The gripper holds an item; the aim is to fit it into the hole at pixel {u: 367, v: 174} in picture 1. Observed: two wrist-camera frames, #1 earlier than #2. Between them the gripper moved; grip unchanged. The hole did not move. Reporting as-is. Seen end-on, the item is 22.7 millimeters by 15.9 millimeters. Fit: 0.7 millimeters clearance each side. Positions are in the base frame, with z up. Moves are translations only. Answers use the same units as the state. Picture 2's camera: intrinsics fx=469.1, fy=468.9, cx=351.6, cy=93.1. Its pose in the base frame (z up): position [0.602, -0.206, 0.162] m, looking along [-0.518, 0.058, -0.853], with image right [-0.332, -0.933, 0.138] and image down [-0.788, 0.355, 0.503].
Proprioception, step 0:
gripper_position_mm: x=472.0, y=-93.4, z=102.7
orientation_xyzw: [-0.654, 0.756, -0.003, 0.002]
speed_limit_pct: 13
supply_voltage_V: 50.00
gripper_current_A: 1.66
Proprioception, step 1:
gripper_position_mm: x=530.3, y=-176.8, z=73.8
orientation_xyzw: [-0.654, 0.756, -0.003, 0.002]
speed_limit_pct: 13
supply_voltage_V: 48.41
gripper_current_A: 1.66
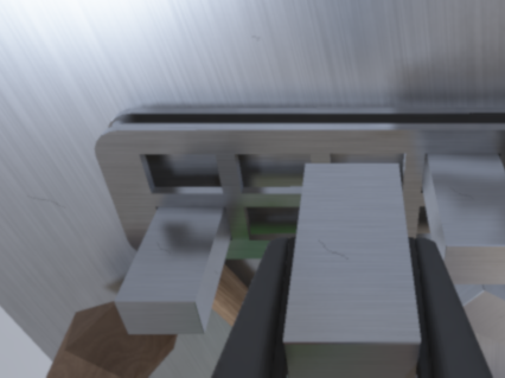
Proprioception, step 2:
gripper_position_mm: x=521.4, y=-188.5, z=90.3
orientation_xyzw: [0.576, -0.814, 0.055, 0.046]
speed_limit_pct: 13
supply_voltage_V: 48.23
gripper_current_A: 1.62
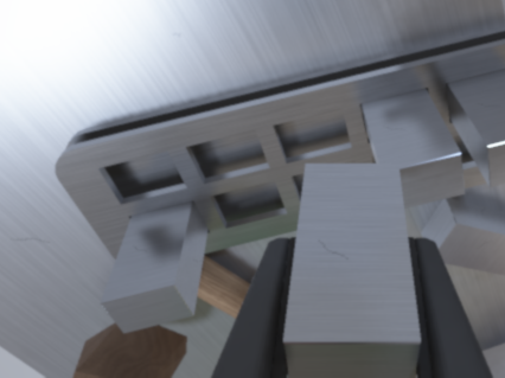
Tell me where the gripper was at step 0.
x=472.0, y=-93.4, z=102.7
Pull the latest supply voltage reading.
48.23 V
